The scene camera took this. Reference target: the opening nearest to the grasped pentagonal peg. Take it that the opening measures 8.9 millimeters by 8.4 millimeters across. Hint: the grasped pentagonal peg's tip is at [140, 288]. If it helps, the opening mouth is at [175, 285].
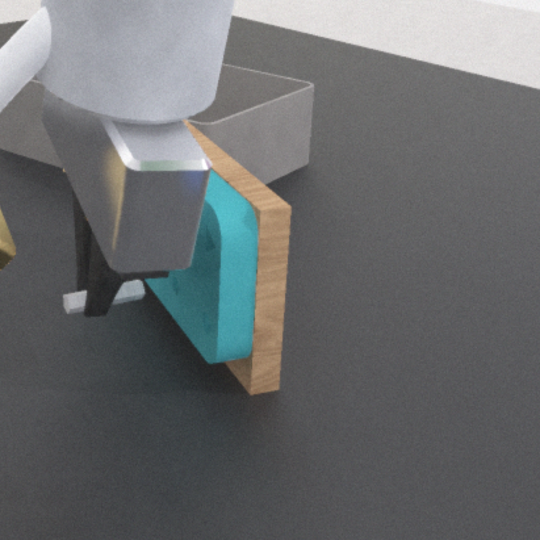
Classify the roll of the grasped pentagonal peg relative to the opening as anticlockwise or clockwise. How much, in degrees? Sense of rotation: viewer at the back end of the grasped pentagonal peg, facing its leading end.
Hard to tell from this view: somewhere between 11 deg clockwise and 21 deg anticlockwise. I'd look again from closer, or from another side.

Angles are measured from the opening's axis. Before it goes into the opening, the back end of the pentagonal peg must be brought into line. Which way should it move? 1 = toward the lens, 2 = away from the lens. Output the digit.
2

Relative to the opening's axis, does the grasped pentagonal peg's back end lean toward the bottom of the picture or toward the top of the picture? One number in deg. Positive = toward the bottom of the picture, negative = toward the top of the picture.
3

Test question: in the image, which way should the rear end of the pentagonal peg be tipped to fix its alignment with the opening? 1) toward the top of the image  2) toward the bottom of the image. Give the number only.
1

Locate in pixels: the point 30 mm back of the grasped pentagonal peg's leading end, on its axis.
[73, 302]

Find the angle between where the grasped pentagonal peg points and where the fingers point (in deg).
94 deg

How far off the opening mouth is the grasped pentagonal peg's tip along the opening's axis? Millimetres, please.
15.0 mm

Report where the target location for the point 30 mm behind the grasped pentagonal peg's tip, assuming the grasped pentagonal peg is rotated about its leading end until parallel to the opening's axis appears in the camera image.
[71, 298]

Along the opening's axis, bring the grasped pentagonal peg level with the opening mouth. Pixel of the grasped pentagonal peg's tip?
[174, 283]
